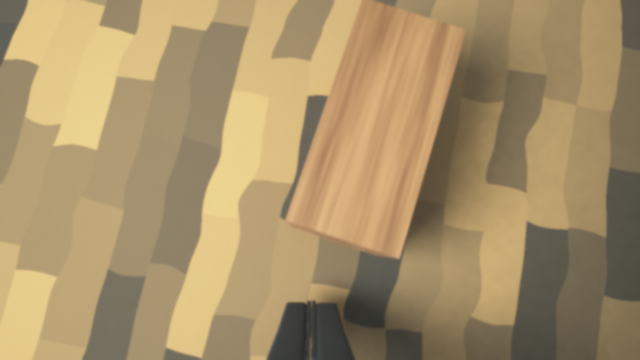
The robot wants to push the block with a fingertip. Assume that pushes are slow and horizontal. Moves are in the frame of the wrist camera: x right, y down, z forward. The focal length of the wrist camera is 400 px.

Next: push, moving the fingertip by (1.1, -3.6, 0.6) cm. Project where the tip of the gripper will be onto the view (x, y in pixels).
(343, 207)

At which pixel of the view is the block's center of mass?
(369, 139)

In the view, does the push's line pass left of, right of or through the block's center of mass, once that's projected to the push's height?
Through it

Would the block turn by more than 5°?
No.
